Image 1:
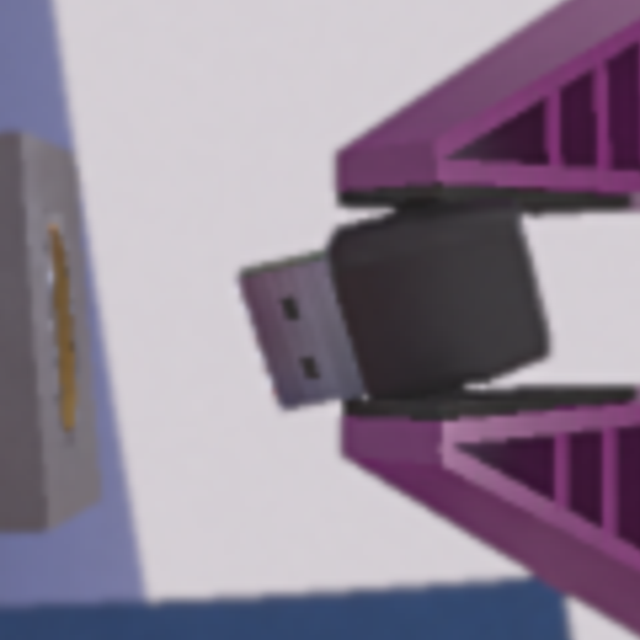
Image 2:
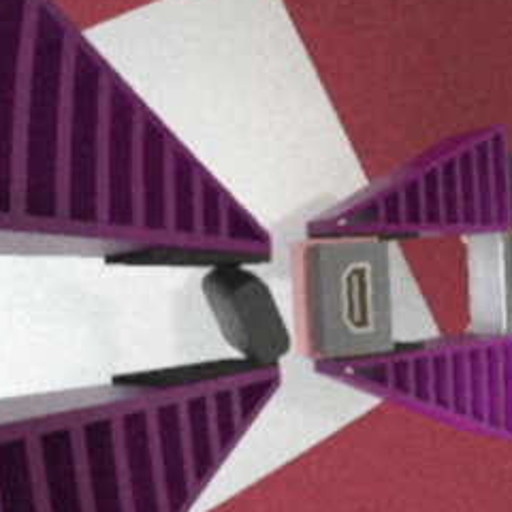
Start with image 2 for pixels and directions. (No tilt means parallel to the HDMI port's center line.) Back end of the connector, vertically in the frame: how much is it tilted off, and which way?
7°, down
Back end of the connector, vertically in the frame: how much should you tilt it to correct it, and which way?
7°, up
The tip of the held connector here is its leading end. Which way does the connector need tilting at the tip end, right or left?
Right
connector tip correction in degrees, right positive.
10
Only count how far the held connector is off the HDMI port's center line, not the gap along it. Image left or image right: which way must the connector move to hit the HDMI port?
Image right
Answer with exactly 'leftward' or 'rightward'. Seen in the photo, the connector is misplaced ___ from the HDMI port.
leftward
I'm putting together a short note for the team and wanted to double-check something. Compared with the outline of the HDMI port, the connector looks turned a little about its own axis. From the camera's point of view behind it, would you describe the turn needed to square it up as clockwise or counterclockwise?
Clockwise
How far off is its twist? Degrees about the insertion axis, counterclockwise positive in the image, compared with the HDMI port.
+23
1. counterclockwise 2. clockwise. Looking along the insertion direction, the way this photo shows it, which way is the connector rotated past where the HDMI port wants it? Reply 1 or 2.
1
